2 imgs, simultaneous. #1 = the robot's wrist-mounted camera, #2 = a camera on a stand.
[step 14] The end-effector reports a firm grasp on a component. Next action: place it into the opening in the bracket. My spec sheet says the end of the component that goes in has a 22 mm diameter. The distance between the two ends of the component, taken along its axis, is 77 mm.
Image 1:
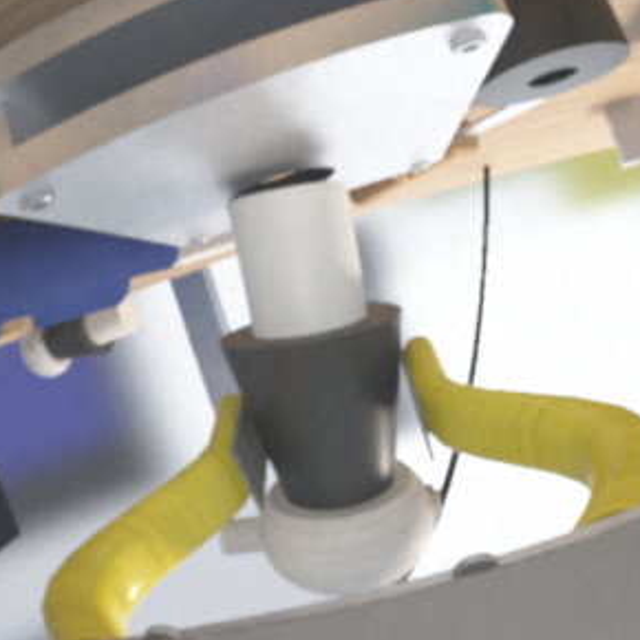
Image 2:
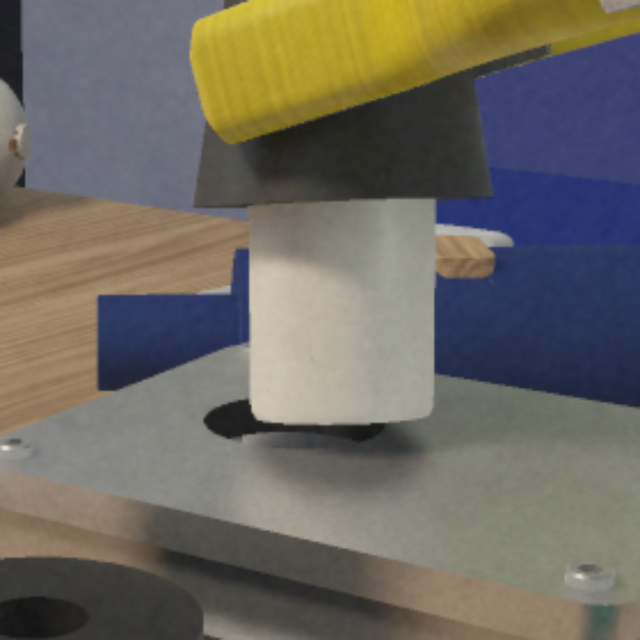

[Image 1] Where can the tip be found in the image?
(285, 191)
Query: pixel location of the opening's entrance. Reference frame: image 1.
(281, 188)
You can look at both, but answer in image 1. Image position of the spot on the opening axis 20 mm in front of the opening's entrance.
(313, 284)
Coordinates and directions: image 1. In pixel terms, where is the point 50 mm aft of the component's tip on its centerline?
(332, 443)
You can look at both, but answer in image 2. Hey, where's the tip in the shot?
(341, 415)
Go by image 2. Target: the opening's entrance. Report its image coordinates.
(293, 421)
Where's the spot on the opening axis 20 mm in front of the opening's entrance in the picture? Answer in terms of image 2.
(300, 260)
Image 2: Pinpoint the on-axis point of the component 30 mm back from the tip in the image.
(341, 160)
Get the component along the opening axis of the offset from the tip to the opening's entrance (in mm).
2.2 mm
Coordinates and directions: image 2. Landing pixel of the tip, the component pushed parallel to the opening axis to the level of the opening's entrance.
(340, 433)
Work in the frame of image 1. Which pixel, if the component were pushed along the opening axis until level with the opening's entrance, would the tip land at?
(281, 179)
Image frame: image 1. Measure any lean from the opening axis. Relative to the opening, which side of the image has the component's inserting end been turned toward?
Right
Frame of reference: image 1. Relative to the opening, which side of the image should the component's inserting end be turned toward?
Left
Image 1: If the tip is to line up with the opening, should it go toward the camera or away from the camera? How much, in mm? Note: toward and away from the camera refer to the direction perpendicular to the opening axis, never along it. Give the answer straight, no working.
Away, 7.4 mm
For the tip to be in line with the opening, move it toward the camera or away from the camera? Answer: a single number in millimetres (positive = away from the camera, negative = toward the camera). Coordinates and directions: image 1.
7.4
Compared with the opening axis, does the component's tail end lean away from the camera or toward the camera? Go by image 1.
Away
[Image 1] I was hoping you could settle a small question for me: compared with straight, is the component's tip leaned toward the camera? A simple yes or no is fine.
Yes
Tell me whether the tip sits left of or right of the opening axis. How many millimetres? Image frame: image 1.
Right, 0.5 mm
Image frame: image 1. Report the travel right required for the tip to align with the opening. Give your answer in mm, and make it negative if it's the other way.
-0.5
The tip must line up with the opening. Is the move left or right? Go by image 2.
Left
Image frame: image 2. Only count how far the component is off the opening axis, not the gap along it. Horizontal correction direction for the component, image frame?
left
